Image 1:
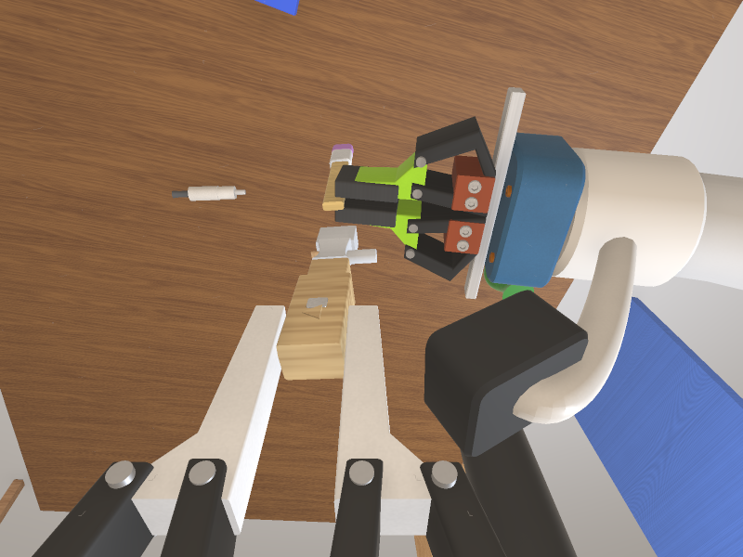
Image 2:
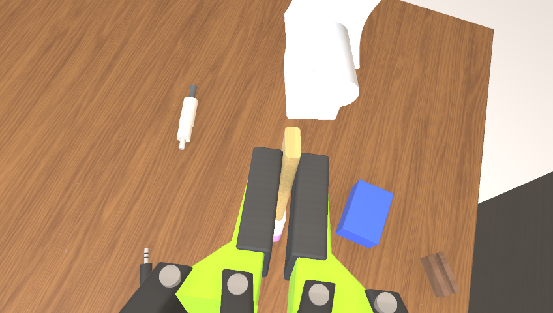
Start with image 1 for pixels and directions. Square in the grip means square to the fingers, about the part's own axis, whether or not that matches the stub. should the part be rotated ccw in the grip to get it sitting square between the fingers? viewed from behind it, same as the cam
no
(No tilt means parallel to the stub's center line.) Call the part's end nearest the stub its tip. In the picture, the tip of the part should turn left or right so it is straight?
left
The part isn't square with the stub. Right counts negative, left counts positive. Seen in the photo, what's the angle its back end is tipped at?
3°
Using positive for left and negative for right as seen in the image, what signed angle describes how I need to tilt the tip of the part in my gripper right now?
3°
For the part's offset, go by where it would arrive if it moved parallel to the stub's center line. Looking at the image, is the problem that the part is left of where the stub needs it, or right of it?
It's right of it.
